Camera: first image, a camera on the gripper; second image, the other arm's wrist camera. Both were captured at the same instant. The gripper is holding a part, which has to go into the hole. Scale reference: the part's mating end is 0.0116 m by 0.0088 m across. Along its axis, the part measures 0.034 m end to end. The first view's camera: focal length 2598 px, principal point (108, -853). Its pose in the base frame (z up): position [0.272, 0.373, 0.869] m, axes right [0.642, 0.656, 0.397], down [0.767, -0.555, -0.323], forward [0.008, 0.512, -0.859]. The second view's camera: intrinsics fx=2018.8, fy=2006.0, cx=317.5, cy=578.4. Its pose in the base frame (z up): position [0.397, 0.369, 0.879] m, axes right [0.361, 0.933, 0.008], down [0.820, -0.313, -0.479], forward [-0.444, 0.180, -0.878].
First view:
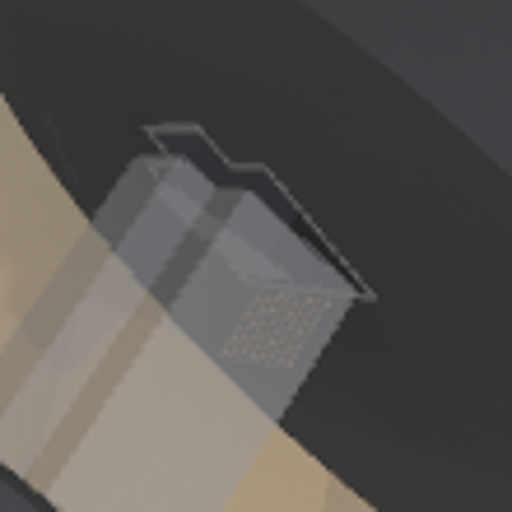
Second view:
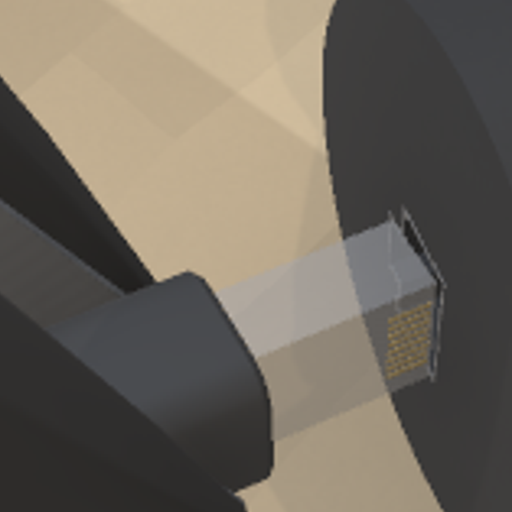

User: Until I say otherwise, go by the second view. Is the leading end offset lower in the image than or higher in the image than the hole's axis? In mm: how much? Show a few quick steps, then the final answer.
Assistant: Leading end at (413, 299), hole at (419, 297)
Gap along the axis ≈ 0.5 mm
Pushed straight in, it lands at (419, 297)
Its miss has a component of 0.1 px toward the top of the picture
Scale that way ≈ 13.28 px/mm
Offset = 0.1 / 13.28 = 0.0 mm
Answer: 0.0 mm
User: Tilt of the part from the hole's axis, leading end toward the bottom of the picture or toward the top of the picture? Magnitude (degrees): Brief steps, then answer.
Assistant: Leading end at (413, 299)
20 mm back along its center line: (173, 399)
If it were straight, that would be at (162, 376)
The difference has a component of 24.6 px toward the bottom of the picture
At about 13.64 px/mm, that's 24.6 / 13.64 = 1.8 mm
Its rear end leans asin(1.8 / 20) = 5° that way, so its leading end points toward the top of the picture
Answer: Up, 5°
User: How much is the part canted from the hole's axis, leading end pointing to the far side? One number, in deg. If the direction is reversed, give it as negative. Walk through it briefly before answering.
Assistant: Leading end at (413, 299)
20 mm back along its center line: (173, 399)
If it were straight, that would be at (162, 376)
The difference has a component of 2.3 px to the near side
At about 1.9 px/mm, that's 2.3 / 1.9 = 1.2 mm
Its rear end leans asin(1.2 / 20) = 3° that way, so its leading end points to the far side
Answer: 3
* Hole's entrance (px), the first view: (255, 227)
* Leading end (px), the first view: (247, 235)
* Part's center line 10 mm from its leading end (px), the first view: (118, 431)
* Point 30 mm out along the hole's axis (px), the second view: (38, 415)
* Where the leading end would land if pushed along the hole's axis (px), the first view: (254, 226)
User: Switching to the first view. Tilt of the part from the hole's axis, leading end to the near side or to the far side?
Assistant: Near side
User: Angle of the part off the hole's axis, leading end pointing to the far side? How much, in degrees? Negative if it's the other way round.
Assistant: -2
